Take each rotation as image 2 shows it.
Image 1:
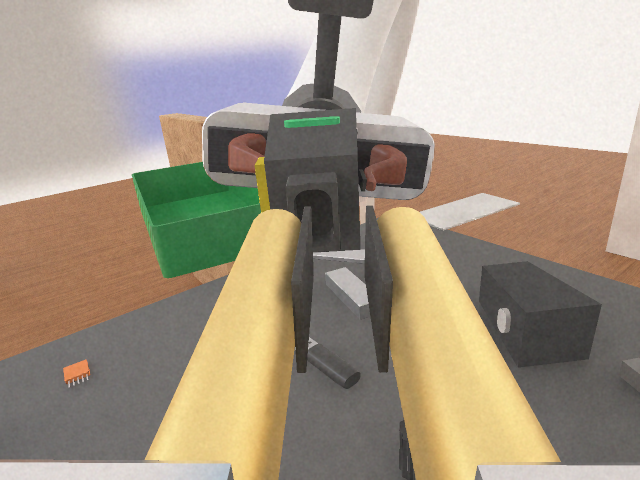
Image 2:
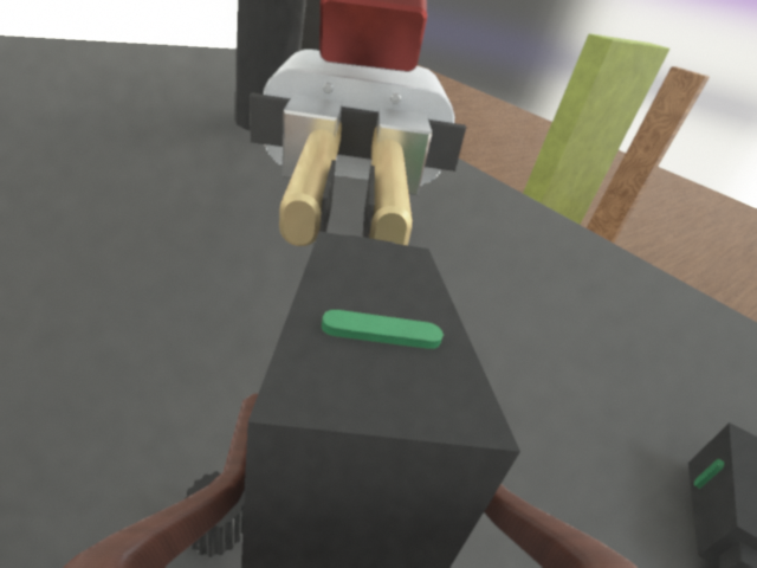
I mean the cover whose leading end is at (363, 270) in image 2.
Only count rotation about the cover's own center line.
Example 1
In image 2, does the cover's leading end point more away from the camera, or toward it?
Away

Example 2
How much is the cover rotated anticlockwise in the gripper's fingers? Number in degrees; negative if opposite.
-9
